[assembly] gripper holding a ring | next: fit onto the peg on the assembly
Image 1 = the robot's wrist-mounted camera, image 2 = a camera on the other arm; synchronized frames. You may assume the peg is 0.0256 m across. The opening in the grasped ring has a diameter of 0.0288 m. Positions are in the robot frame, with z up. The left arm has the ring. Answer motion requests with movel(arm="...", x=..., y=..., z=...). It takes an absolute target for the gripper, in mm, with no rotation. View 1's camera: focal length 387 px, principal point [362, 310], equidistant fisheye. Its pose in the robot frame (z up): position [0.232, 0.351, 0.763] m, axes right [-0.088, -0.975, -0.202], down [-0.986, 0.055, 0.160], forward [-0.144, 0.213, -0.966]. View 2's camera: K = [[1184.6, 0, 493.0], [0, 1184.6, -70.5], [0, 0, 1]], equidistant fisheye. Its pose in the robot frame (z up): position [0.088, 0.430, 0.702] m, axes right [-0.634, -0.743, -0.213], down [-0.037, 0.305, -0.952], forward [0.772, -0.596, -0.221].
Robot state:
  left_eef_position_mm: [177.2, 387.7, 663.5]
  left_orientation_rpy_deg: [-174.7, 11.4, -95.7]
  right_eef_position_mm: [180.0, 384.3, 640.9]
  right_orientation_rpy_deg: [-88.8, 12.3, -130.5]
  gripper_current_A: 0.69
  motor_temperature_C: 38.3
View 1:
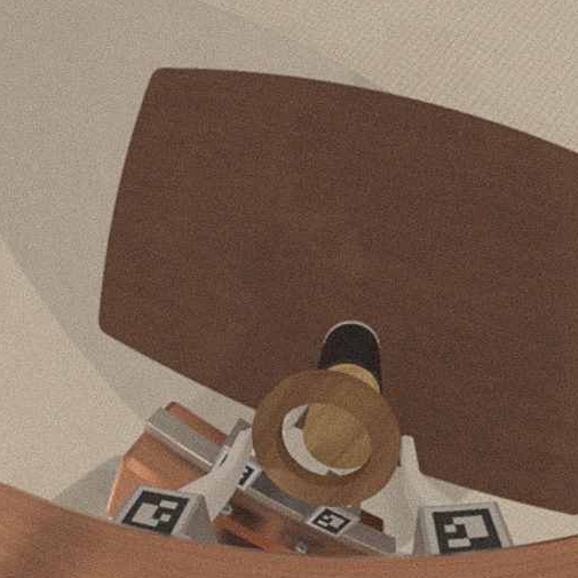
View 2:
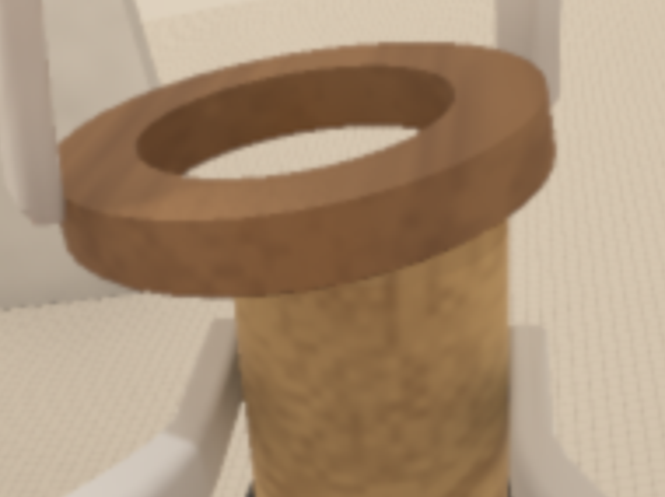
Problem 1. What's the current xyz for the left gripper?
[177.2, 387.7, 663.5]
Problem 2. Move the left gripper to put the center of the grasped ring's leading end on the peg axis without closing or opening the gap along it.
movel(arm="left", x=174.1, y=383.6, z=662.4)
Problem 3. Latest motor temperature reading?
38.3 C
